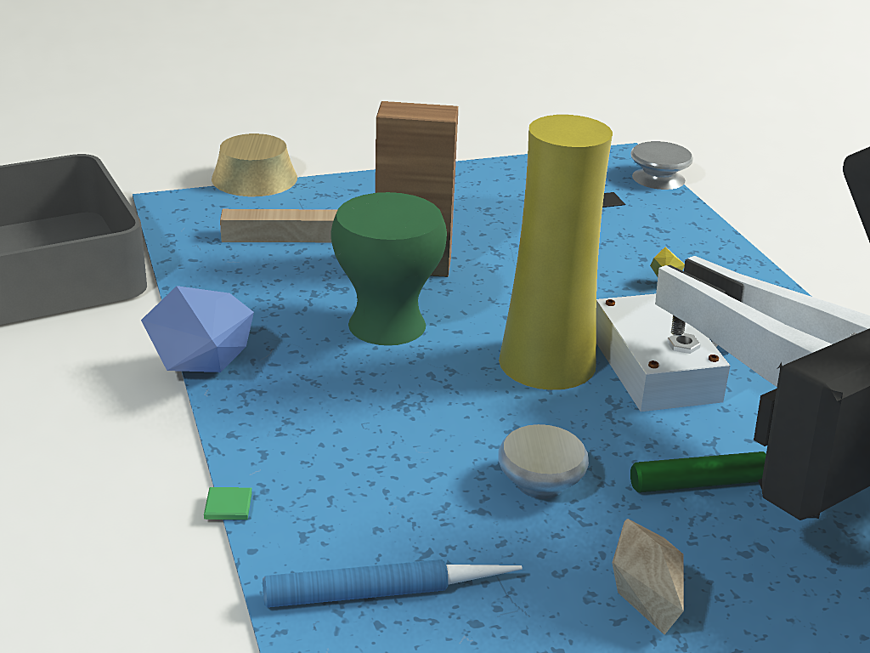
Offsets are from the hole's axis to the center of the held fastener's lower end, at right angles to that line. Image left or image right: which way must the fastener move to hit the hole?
Image right
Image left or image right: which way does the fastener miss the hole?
Image left
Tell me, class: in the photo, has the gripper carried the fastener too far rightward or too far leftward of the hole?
It has carried it too far leftward.
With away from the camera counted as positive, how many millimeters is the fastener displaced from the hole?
-4.9 mm
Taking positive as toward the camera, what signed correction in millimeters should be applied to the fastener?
-4.9 mm
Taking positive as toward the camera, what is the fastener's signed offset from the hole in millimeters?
+4.9 mm
